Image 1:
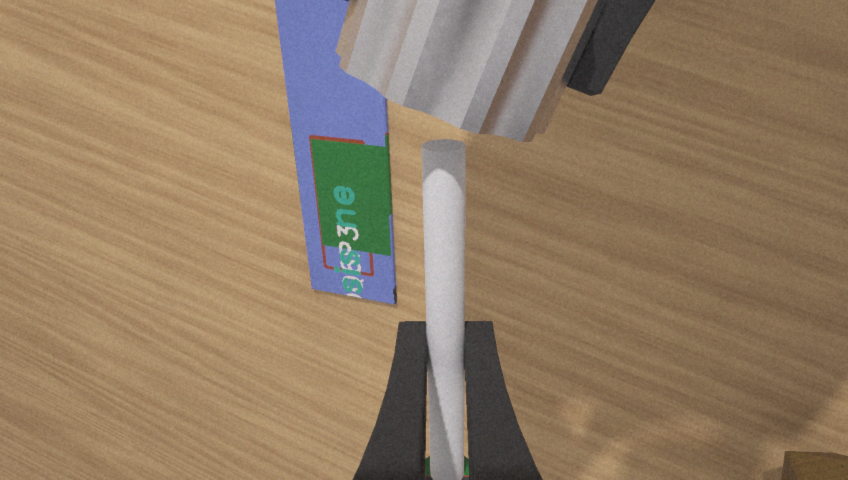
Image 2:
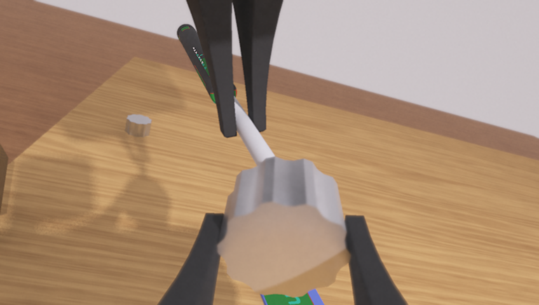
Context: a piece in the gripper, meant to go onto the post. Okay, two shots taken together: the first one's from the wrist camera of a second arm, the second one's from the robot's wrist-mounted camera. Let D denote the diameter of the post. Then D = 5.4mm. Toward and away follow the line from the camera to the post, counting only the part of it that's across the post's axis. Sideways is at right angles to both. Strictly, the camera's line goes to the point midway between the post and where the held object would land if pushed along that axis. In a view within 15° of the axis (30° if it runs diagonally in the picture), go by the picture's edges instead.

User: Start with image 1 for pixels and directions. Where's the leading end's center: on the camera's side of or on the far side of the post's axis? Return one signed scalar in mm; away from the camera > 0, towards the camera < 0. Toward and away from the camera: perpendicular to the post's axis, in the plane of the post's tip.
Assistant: 4.7
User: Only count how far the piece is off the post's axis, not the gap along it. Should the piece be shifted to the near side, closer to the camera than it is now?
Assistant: Yes
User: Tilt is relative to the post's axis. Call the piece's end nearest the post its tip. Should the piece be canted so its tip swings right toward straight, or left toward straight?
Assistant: Right
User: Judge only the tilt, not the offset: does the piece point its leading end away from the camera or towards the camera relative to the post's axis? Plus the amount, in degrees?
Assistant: 1° away
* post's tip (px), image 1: (443, 145)
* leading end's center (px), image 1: (441, 91)
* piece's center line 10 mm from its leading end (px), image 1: (471, 12)
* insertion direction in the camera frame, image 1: [0.03, 0.90, 0.43]
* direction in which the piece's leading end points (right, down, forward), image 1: [-0.34, 0.83, 0.43]
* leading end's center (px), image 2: (284, 204)
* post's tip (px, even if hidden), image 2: (275, 176)
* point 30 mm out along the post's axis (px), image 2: (330, 264)
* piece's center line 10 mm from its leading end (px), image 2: (283, 232)
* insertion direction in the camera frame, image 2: [-0.33, -0.50, 0.80]
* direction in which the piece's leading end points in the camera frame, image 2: [0.04, -0.52, 0.85]
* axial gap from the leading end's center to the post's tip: 5.6 mm
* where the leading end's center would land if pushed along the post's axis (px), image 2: (276, 190)
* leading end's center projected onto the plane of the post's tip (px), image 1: (441, 135)
